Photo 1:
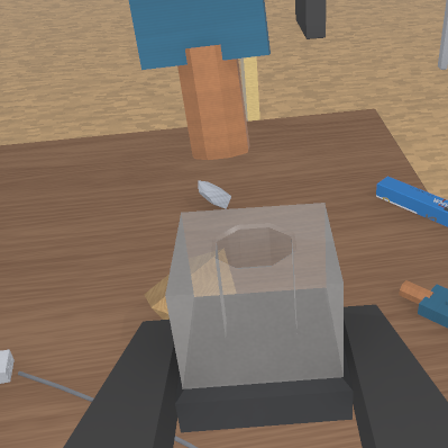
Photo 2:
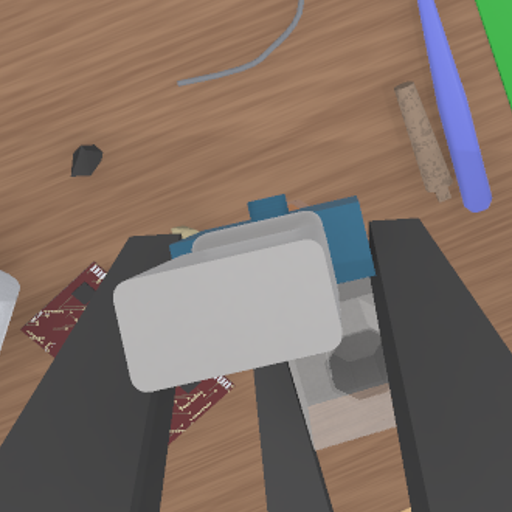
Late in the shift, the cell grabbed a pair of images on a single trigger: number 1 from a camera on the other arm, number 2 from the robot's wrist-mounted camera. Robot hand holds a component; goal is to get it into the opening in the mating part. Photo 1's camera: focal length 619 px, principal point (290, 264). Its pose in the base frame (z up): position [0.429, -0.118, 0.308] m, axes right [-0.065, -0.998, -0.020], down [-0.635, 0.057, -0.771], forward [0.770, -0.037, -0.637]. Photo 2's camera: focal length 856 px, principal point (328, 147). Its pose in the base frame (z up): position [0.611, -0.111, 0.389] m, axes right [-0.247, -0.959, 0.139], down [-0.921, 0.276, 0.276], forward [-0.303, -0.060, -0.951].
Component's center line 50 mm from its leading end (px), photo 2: (269, 263)
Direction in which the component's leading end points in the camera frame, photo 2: [0.02, 0.03, 1.00]
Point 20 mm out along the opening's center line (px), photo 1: (244, 137)
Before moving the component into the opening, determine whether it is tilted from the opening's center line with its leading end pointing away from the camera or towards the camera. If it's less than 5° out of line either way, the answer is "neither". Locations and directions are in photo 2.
Away
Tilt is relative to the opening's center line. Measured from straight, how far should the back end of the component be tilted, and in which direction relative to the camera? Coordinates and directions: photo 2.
12°, away from the camera
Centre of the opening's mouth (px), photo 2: (364, 366)
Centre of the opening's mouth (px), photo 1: (253, 244)
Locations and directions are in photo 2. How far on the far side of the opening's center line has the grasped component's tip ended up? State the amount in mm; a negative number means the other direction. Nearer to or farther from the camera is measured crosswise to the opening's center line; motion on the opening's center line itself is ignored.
-31.5
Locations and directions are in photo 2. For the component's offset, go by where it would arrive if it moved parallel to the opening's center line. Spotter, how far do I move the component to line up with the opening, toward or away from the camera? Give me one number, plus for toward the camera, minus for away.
-31.5 mm
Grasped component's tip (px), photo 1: (222, 153)
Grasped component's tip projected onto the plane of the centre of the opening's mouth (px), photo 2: (292, 227)
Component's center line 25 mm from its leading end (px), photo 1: (203, 32)
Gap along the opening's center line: 4.7 mm
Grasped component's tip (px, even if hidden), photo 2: (293, 233)
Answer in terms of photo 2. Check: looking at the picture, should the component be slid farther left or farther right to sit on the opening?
Farther right
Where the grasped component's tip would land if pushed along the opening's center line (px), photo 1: (224, 173)
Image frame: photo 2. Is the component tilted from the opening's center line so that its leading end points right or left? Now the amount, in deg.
Right, 3°
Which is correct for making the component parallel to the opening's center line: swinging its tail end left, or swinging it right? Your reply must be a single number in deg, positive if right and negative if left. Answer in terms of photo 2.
3
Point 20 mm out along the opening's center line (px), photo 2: (380, 414)
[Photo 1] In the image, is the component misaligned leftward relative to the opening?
Yes
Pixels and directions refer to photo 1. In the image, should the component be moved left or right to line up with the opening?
Right
